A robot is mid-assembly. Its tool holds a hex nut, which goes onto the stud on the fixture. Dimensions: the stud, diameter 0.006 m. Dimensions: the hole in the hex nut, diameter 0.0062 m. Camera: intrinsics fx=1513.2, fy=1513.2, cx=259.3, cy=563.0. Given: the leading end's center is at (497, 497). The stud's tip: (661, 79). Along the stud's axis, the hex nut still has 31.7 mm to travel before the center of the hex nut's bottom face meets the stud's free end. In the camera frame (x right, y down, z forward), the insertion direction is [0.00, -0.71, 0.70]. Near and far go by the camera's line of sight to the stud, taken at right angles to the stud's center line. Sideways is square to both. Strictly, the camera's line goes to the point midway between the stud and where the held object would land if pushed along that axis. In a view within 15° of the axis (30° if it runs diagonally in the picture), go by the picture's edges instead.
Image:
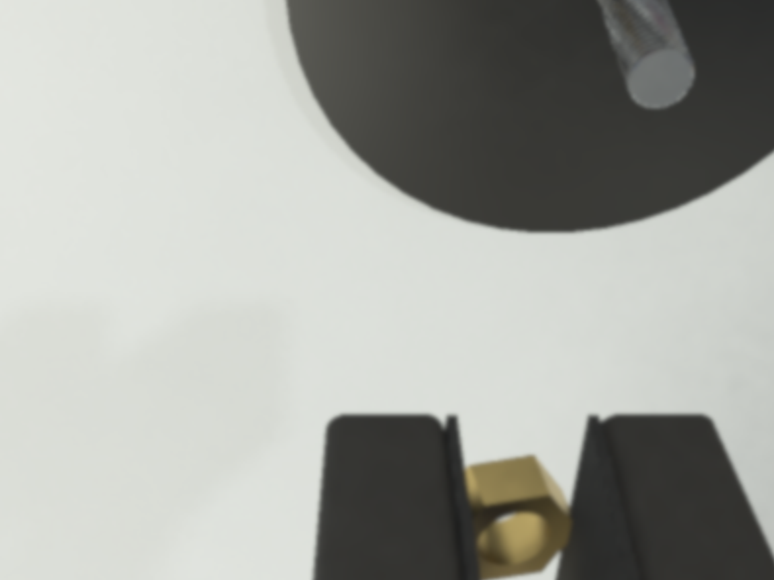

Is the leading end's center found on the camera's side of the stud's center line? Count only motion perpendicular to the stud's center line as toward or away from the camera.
no
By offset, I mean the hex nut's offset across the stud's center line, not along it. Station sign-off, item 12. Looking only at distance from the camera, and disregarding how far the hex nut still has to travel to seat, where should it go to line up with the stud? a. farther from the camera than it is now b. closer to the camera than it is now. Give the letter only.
b
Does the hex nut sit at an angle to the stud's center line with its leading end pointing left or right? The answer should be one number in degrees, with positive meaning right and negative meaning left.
-8
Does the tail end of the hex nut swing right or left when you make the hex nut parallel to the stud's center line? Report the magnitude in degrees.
left, 8 degrees
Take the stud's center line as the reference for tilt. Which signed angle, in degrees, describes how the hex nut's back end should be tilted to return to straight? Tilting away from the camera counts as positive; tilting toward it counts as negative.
-5°
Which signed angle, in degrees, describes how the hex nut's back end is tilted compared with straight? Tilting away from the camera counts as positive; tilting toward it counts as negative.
+5°
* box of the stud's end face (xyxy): [628, 49, 694, 108]
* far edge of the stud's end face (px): (666, 107)
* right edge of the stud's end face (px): (693, 68)
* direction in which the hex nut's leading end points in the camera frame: [-0.16, -0.73, 0.67]
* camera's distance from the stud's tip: 14.8 cm
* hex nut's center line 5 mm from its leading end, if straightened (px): (504, 537)
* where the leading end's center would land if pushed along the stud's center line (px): (463, 282)
